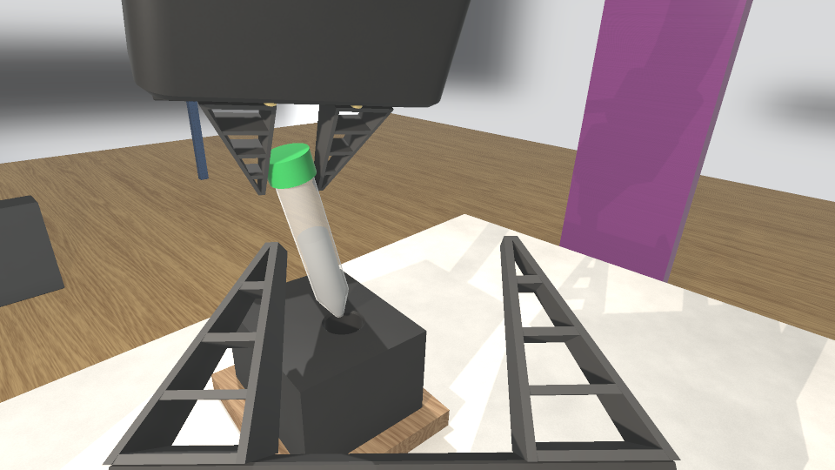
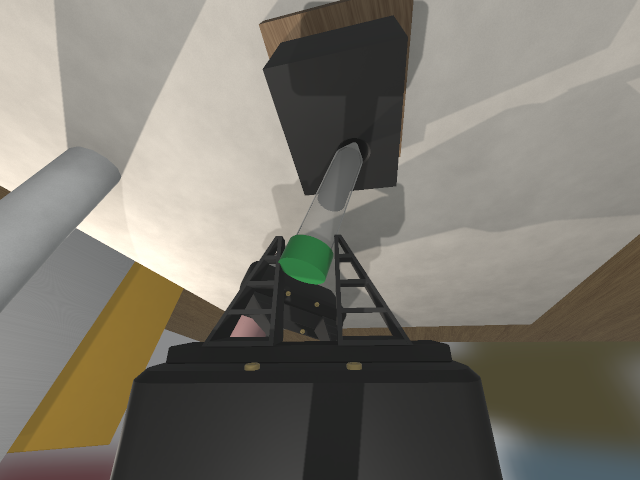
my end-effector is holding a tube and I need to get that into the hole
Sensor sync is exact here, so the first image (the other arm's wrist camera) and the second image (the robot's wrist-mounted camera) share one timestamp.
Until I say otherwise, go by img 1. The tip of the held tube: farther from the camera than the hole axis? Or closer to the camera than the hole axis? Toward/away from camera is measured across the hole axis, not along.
Farther
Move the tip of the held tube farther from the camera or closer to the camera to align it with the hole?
Closer
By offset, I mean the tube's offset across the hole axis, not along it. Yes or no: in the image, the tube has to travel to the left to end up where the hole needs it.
No
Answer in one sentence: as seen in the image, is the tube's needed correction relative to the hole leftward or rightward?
Its needed correction is rightward.
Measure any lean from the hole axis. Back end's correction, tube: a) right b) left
a
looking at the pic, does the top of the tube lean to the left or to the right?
left
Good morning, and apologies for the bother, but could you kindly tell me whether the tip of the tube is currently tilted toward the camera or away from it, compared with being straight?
Away
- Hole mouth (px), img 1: (343, 321)
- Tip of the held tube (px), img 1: (339, 314)
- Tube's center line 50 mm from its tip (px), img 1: (315, 242)
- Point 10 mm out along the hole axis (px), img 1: (343, 306)
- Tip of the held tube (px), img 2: (354, 145)
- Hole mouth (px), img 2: (353, 153)
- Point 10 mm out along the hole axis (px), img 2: (353, 161)
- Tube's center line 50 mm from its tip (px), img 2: (333, 195)
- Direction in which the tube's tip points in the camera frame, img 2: [0.31, -0.77, 0.55]
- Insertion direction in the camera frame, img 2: [0.07, -0.78, 0.62]
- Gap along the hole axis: 0.7 mm
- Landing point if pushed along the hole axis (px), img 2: (354, 144)
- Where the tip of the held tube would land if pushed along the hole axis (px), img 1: (339, 315)
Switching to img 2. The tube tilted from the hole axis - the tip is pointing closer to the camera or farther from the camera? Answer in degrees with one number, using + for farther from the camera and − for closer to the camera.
-0.5
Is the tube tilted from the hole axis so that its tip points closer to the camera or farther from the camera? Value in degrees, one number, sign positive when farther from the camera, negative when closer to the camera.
-0.5
